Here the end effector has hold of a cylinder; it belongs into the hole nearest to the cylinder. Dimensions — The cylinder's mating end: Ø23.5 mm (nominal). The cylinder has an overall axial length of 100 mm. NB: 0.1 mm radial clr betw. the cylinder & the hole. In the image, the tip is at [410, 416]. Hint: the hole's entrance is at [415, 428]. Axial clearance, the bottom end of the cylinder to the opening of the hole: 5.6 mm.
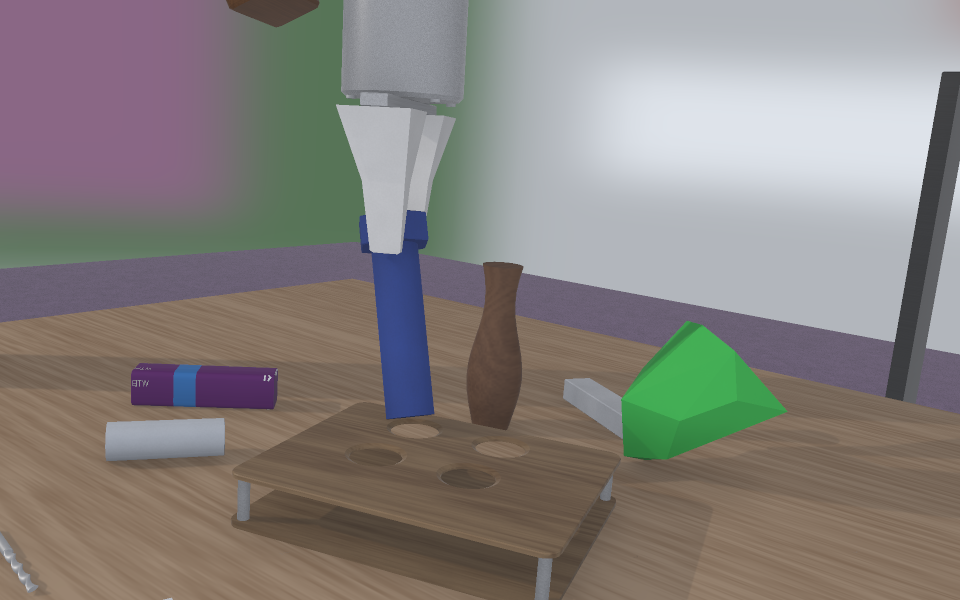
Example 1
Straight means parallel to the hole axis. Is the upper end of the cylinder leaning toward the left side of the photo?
Yes
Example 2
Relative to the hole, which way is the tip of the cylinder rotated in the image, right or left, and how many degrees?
Right, 9 degrees
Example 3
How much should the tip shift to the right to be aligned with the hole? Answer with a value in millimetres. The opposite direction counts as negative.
2.6
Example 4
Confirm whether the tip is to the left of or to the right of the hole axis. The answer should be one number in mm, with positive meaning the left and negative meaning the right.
2.6
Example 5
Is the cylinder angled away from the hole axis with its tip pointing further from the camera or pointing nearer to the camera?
nearer
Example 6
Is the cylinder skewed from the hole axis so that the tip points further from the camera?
no
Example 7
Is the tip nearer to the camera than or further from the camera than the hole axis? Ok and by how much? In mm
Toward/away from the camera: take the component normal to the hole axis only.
further, 0.2 mm
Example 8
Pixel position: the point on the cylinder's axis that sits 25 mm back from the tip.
[405, 365]
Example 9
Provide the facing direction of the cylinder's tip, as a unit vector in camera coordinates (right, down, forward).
[0.11, 0.98, -0.15]
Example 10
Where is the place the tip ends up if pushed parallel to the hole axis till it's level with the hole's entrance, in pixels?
[409, 427]
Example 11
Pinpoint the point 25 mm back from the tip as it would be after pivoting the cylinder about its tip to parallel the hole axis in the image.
[413, 367]
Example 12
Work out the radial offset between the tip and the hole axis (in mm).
2.6 mm
